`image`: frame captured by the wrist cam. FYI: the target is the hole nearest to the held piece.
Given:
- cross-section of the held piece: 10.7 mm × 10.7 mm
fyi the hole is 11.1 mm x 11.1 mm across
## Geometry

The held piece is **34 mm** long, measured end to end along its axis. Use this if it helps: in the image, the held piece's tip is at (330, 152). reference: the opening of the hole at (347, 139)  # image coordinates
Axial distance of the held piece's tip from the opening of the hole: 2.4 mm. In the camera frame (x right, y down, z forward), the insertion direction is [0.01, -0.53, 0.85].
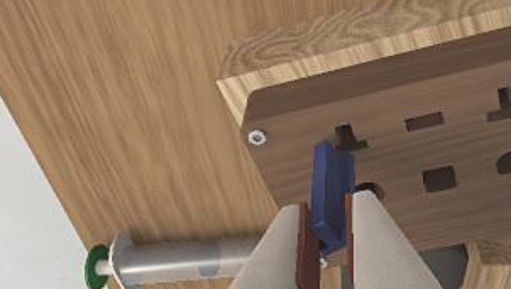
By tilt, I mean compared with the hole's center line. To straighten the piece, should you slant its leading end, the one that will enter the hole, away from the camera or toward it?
toward

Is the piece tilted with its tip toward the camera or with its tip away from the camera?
It's tilted 4.2° with its tip away from the camera.

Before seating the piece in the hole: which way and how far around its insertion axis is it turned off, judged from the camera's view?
counterclockwise 19.1°

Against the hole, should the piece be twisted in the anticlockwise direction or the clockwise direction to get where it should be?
clockwise

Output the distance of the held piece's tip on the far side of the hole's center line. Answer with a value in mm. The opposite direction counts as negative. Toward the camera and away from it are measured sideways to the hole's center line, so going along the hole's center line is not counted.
3.2
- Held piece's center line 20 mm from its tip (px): (329, 198)
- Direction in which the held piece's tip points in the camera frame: [0.03, -0.46, 0.89]
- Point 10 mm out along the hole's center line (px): (348, 161)
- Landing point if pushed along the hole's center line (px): (330, 147)
